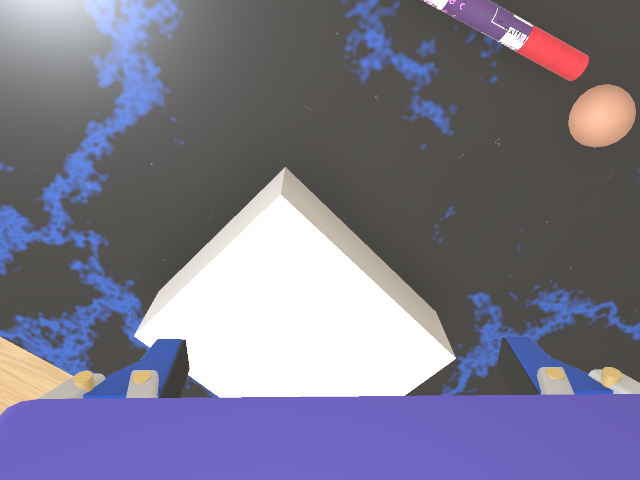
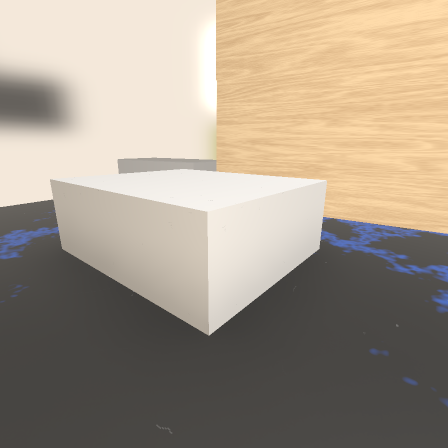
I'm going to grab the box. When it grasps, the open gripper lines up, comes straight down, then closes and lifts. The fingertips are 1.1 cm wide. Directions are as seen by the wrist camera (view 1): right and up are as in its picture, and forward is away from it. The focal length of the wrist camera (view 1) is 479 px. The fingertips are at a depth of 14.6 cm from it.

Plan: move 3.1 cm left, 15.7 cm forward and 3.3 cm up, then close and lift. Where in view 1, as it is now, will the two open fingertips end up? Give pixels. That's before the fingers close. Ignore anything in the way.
[206, 242] and [357, 242]

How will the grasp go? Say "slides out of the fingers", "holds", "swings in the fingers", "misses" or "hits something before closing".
hits something before closing

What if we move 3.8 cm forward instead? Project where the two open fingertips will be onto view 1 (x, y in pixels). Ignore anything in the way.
[215, 331] and [462, 329]

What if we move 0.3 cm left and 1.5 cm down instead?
[179, 402] and [490, 399]

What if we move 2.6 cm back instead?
[159, 378] and [536, 375]
